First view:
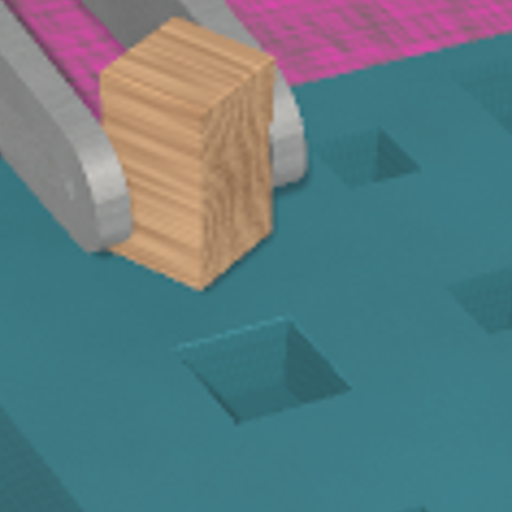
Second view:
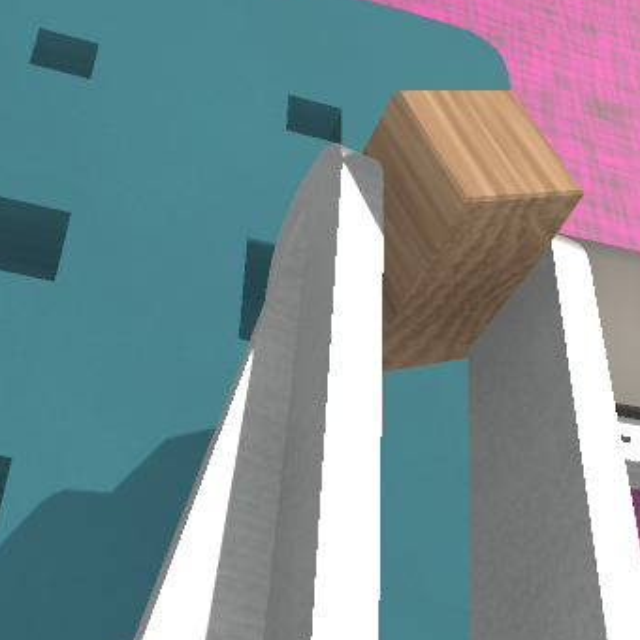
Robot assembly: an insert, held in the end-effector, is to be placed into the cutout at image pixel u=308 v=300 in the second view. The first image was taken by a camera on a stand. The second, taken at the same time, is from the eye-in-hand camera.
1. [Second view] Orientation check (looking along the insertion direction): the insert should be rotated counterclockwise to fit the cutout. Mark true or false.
False
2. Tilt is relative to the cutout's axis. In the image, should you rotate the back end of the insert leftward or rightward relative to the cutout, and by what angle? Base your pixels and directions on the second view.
Leftward, 3°
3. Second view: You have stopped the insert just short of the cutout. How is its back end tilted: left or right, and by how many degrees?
Right, 3°
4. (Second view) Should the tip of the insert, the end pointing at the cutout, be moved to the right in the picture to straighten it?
Yes
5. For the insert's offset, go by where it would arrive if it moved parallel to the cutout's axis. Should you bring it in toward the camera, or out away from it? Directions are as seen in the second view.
Out away from it
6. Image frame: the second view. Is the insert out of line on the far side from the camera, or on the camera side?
On the camera side, 11 mm.
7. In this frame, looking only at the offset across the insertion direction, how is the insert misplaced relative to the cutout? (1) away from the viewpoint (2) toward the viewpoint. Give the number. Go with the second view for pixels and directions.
2
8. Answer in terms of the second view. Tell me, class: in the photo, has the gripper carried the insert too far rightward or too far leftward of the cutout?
It has carried it too far rightward.
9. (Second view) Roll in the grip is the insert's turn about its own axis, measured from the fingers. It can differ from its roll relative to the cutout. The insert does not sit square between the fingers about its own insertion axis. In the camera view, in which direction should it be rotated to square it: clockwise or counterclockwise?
Clockwise
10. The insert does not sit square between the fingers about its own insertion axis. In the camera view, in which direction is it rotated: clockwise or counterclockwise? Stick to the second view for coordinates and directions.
Counterclockwise
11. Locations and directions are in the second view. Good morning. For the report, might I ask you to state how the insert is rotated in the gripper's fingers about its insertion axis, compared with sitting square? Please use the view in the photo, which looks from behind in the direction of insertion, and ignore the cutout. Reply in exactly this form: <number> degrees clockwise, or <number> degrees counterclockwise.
28 degrees counterclockwise
